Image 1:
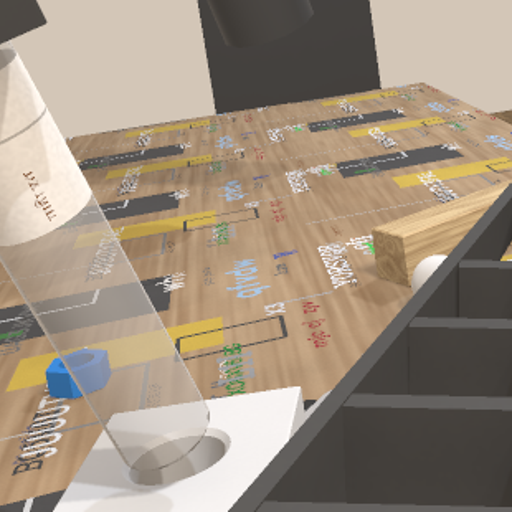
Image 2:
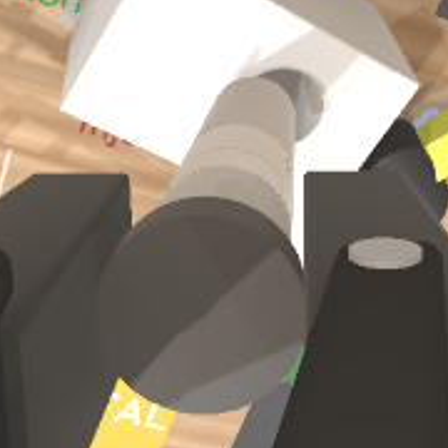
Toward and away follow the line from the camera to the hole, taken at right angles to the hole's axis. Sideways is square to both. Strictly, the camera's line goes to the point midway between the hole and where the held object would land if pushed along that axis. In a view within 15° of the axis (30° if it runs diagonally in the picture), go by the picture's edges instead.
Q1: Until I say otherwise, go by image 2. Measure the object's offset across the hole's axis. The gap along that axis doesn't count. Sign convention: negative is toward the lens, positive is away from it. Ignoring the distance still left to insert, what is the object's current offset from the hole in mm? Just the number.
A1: -3.4
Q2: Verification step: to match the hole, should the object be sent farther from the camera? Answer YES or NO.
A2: YES
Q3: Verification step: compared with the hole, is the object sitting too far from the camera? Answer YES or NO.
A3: NO
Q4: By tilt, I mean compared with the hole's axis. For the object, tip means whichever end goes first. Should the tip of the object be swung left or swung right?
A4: It should be swung left.
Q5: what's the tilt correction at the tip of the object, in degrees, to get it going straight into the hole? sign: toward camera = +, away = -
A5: +19°
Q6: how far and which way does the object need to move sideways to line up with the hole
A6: 5.1 mm right
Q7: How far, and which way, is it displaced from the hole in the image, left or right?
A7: 5.1 mm left
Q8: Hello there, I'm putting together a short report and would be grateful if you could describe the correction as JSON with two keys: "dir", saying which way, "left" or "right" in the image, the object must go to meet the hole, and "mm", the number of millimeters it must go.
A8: {"dir": "right", "mm": 5.1}
